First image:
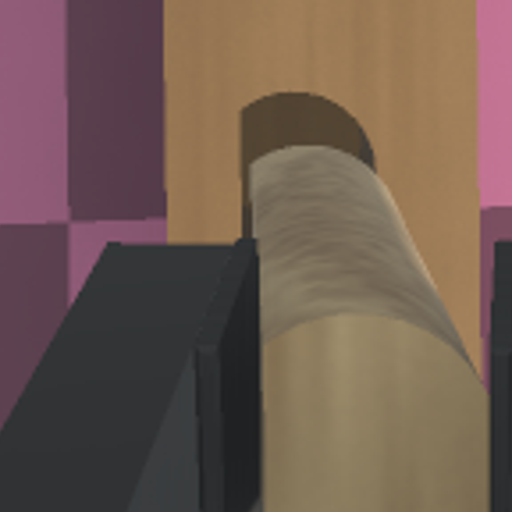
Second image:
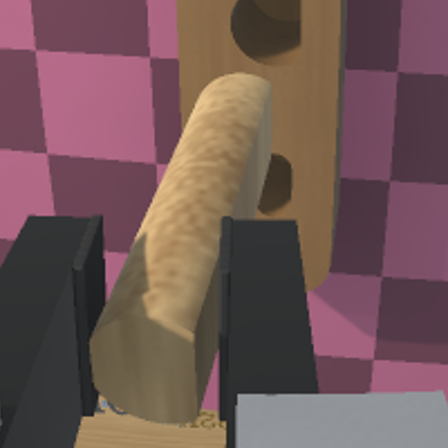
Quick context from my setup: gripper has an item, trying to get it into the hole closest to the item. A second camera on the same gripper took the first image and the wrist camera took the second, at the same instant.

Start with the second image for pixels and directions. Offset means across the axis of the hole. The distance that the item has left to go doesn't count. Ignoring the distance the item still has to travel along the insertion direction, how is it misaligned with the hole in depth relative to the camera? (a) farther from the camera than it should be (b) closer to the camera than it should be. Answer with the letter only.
a

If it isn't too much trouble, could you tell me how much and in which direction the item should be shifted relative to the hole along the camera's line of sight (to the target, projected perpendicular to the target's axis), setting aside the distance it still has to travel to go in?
1 mm toward the camera

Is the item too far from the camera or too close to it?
Too far from the camera, by 1 mm.
